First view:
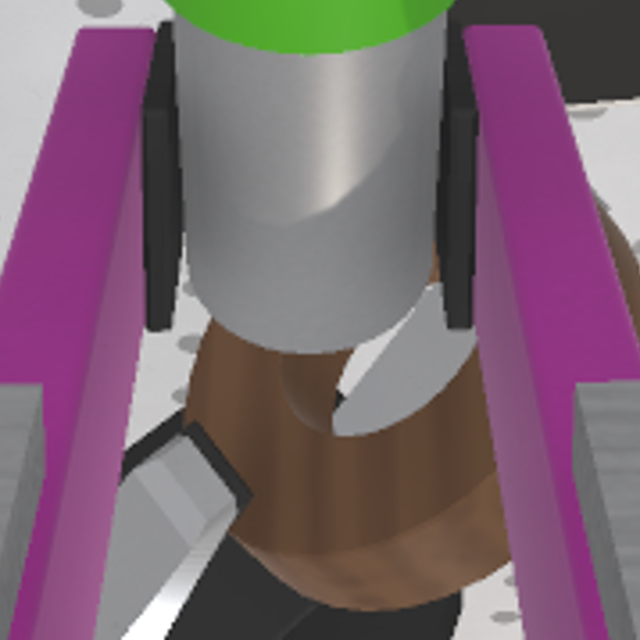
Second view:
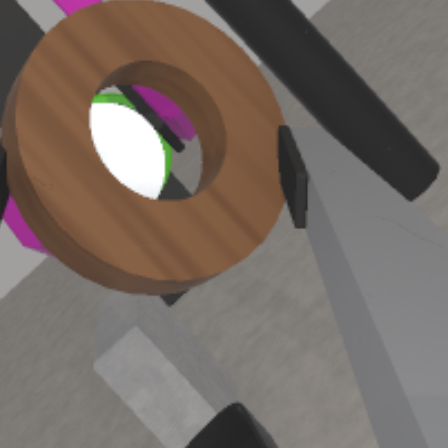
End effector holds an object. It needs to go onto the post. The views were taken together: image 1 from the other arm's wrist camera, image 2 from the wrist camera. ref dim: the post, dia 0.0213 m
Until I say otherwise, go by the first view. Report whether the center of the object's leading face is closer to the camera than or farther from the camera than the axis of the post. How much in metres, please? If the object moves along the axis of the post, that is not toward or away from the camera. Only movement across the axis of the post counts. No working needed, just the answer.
farther, 0.0019 m
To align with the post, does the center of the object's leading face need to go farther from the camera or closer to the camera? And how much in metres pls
closer, 0.0019 m
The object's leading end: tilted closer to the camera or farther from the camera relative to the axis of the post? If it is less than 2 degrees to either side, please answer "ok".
ok
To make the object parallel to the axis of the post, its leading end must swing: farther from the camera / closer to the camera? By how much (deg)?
closer, 1 degree
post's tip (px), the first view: (309, 251)
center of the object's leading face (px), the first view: (383, 324)
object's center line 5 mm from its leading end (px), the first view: (411, 355)
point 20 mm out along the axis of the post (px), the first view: (309, 395)
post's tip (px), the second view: (103, 165)
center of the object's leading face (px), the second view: (138, 149)
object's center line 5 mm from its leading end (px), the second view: (150, 137)
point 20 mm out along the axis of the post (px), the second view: (96, 174)
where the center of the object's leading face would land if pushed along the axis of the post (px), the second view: (138, 146)
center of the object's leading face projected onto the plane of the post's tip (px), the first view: (386, 235)
